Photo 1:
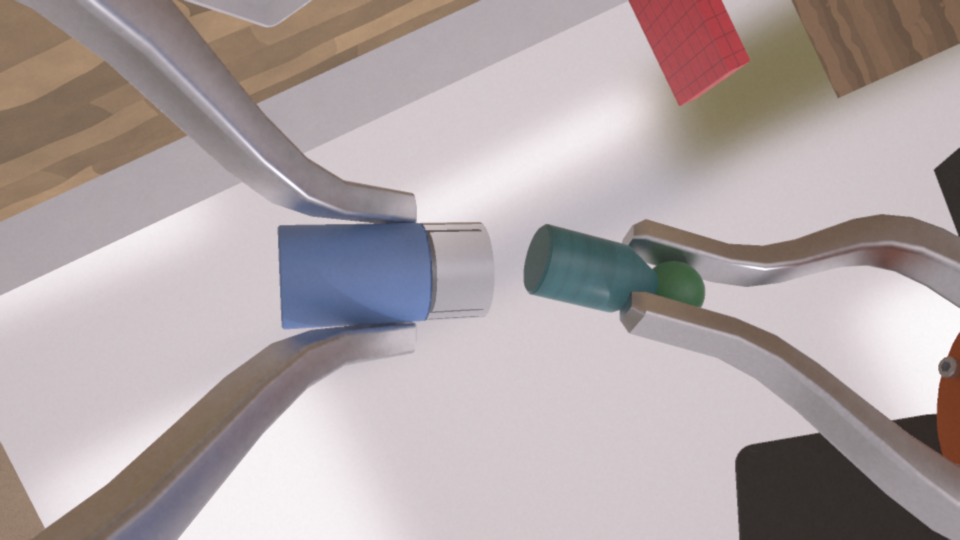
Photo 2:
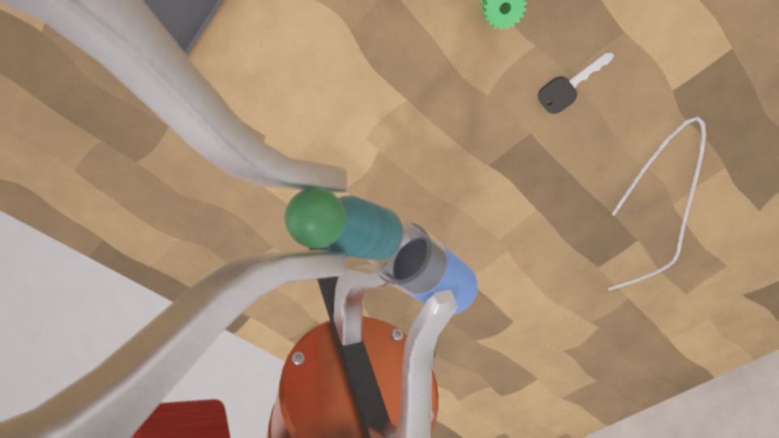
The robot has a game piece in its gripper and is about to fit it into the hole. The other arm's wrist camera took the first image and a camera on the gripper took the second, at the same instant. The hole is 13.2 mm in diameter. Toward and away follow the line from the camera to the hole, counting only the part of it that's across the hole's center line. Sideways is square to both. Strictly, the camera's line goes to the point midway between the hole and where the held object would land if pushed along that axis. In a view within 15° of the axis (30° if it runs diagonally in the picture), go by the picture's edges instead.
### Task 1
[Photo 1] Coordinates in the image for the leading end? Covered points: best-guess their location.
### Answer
[535, 258]
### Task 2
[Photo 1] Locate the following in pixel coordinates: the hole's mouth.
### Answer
[479, 269]
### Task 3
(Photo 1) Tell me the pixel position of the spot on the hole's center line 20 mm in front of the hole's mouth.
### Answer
[590, 265]
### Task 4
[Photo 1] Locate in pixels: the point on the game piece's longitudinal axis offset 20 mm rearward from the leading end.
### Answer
[641, 284]
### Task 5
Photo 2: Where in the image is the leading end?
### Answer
[378, 233]
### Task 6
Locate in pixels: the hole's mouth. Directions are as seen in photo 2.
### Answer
[401, 253]
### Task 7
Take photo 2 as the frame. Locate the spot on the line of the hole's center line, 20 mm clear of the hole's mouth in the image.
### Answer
[357, 222]
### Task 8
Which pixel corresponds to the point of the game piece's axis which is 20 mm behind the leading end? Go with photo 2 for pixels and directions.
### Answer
[333, 222]
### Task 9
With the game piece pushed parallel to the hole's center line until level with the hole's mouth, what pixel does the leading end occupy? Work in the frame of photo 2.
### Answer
[399, 248]
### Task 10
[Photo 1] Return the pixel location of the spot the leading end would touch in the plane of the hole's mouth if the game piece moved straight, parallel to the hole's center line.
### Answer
[479, 260]
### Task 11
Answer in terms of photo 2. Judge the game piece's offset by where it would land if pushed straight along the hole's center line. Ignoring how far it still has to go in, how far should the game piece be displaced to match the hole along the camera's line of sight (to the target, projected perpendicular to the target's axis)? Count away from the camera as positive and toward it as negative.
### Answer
-1.4 mm
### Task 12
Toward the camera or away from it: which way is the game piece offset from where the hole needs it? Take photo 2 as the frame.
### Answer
Away
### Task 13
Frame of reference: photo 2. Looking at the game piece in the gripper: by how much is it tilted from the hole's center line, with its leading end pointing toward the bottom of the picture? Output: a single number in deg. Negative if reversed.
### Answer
-9.2
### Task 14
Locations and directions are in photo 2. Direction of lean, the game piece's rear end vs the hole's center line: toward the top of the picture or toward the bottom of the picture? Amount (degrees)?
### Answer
9.2 degrees down
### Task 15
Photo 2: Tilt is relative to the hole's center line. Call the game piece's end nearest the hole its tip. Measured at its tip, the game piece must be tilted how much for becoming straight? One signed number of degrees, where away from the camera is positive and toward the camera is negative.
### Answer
-12.1°
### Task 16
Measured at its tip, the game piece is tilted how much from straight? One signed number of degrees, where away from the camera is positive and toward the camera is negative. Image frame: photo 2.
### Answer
+12.1°
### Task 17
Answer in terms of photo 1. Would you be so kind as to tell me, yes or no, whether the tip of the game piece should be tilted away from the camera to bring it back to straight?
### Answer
No
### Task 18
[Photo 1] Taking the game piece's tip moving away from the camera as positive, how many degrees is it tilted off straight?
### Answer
2.5°
